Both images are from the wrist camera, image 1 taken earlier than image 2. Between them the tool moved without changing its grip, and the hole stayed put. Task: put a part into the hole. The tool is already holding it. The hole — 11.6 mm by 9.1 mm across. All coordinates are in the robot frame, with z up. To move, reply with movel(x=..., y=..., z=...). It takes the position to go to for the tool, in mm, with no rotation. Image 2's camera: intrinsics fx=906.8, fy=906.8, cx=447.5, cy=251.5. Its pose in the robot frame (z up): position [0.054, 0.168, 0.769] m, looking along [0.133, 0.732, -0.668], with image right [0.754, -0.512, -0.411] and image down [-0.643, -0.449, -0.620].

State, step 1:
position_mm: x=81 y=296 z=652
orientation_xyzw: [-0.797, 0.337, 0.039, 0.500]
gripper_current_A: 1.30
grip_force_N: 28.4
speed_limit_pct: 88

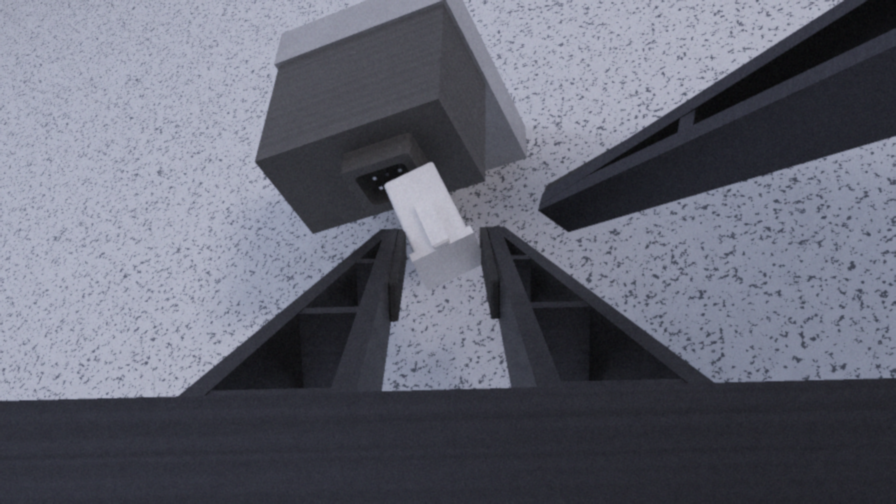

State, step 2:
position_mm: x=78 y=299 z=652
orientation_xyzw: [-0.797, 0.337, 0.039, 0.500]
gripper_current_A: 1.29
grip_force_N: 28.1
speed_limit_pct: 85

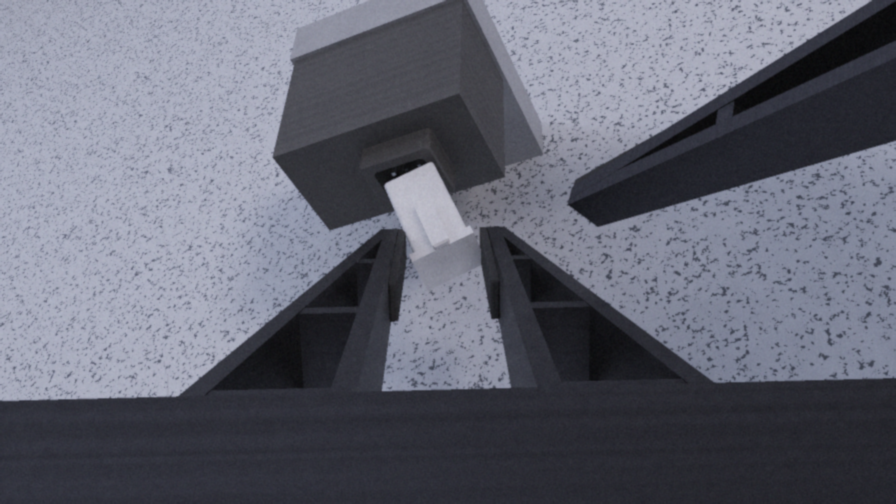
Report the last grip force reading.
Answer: 28.1 N
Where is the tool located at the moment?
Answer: x=78 y=299 z=652
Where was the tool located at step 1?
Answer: x=81 y=296 z=652
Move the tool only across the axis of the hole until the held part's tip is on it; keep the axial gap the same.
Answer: movel(x=77, y=300, z=652)
